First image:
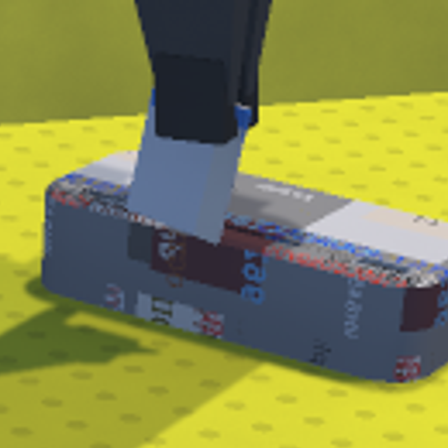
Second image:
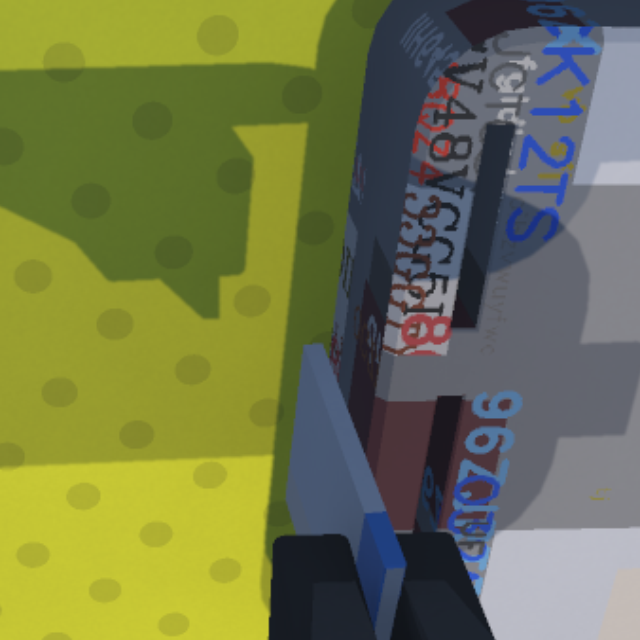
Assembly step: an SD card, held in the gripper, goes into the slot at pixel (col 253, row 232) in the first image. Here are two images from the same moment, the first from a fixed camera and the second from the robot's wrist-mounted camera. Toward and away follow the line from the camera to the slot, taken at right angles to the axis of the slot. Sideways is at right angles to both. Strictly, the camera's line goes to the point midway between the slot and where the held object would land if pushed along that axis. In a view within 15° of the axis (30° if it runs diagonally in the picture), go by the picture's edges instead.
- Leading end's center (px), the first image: (172, 226)
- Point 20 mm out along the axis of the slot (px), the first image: (260, 149)
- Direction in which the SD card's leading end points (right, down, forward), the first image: [-0.22, 0.83, 0.51]
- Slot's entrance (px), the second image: (434, 481)
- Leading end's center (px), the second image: (302, 423)
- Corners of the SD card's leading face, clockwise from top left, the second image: (303, 343), (322, 342), (302, 495), (285, 497)
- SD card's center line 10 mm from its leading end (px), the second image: (323, 486)
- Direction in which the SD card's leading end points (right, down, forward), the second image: [-0.14, -0.63, 0.76]
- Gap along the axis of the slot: 3.6 mm
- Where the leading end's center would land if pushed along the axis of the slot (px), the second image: (297, 405)
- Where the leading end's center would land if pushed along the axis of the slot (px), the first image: (171, 241)
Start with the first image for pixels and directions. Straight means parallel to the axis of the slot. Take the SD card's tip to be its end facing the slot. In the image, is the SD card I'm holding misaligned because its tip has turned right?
No
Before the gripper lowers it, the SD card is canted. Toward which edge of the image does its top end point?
Right
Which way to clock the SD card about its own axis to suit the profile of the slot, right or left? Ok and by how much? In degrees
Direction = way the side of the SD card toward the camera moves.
Left, 2 degrees
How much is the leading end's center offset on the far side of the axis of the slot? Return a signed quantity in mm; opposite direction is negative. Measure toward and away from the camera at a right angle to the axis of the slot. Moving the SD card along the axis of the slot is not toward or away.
-10.7
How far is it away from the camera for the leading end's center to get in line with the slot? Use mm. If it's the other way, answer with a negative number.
10.7
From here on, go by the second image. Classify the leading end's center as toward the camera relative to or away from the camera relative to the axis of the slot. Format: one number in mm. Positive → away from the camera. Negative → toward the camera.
-17.8
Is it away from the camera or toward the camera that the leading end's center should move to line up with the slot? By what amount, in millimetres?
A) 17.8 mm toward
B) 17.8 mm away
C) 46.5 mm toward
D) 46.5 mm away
B
